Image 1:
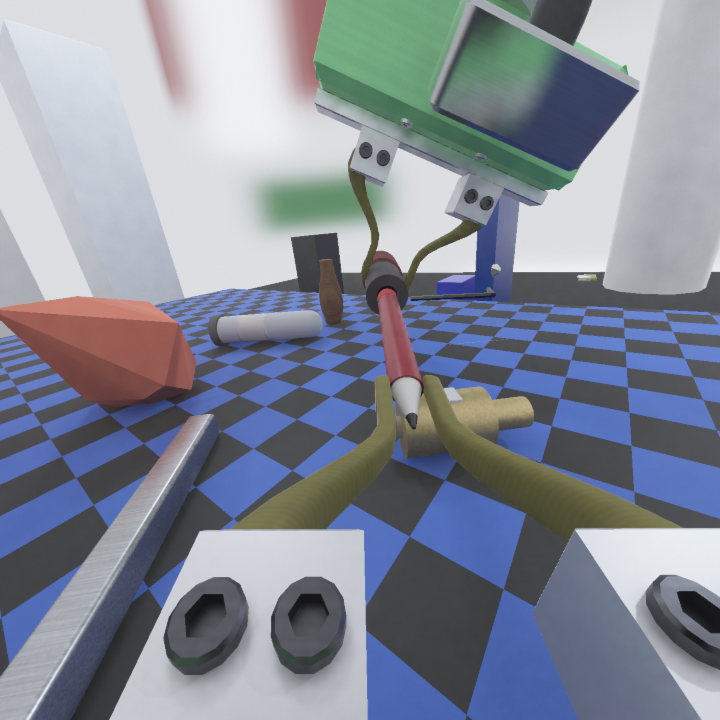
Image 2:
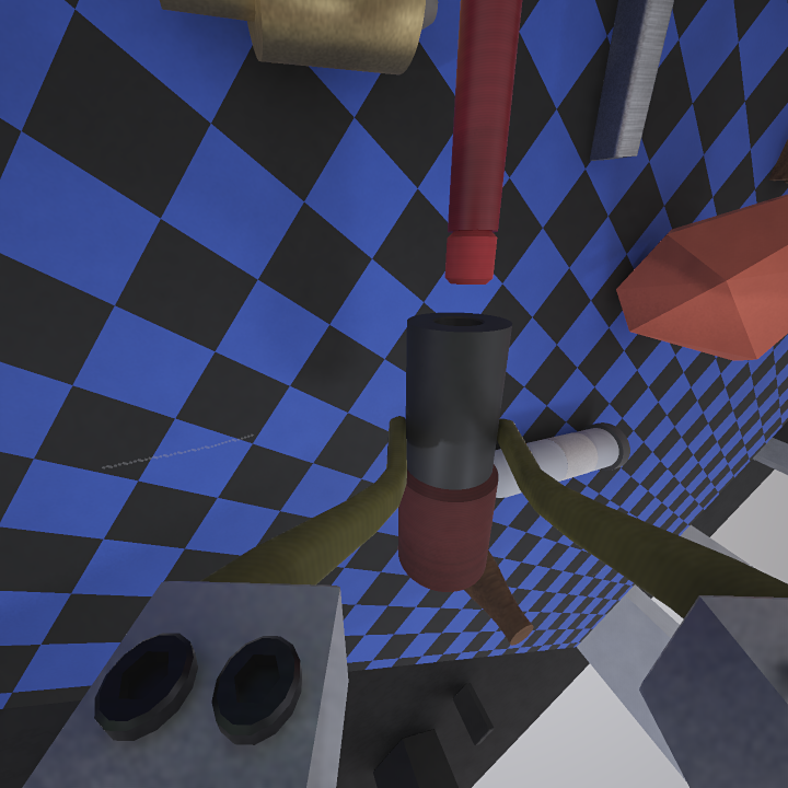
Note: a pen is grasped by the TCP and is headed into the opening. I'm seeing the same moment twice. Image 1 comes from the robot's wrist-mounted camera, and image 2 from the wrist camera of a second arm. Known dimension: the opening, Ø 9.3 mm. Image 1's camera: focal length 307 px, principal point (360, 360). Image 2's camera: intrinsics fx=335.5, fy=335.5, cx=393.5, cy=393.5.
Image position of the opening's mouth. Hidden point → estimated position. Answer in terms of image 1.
(387, 296)
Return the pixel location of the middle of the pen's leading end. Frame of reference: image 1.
(387, 297)
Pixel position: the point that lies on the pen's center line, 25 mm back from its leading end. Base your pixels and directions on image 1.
(391, 318)
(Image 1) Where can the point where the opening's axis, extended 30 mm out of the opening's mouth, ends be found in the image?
(393, 318)
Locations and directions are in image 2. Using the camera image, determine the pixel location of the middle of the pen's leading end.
(468, 283)
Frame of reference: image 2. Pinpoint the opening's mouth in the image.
(458, 320)
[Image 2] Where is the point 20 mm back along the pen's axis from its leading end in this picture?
(478, 151)
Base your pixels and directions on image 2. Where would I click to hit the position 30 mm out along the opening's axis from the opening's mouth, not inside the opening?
(472, 129)
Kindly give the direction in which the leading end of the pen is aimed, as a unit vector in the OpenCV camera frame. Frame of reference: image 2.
[0.00, 0.93, 0.37]
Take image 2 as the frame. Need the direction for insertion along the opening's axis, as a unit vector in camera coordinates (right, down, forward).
[0.00, 0.92, 0.39]
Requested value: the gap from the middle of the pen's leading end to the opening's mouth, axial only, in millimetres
6.9
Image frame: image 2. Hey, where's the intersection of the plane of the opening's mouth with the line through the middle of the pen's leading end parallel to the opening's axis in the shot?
(465, 321)
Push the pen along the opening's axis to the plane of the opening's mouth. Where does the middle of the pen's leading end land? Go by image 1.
(385, 293)
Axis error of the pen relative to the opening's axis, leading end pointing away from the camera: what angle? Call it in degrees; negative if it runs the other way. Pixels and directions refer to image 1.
-1
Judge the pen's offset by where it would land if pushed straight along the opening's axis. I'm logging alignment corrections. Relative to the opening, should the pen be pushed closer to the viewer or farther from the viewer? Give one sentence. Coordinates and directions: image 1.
It should be pushed farther from the viewer.
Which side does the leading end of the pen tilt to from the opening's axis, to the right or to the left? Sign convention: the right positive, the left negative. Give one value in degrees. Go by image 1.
+1
